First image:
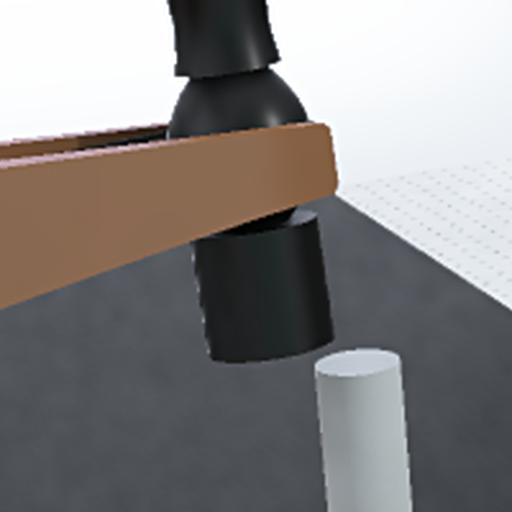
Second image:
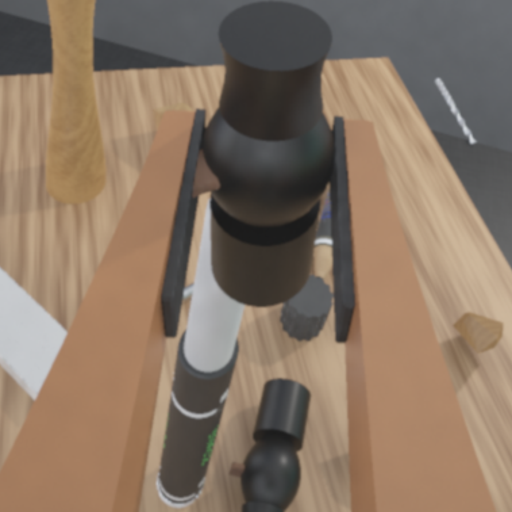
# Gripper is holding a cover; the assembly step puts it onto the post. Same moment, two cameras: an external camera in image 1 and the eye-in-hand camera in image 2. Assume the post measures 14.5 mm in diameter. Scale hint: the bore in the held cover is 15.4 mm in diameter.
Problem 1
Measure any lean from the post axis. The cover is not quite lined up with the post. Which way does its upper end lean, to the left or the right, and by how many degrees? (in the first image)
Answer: To the left, 3.2°

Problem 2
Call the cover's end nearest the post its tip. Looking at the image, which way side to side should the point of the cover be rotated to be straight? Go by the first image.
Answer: Left
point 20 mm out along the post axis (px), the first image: (346, 246)
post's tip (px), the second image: (237, 209)
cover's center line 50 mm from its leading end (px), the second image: (272, 80)
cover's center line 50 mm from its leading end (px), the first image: (223, 36)
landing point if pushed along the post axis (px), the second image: (256, 282)
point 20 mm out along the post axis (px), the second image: (249, 152)

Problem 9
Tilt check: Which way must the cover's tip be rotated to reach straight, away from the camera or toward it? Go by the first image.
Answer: The tip must be rotated 5.9° away from the camera.

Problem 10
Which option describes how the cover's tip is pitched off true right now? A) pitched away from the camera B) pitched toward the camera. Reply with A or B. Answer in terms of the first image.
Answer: B
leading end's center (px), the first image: (272, 348)
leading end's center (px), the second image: (261, 261)
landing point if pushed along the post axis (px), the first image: (276, 394)

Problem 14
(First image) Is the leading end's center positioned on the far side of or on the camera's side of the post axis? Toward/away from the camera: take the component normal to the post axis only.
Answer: camera's side
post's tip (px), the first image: (357, 362)

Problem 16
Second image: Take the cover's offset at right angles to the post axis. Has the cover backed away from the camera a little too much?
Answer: No

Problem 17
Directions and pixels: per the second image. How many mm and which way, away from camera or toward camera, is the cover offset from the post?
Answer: 17.5 mm toward the camera.

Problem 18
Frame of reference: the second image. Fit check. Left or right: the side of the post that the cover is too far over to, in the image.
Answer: Right

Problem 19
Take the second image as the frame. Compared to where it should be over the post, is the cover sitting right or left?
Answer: right
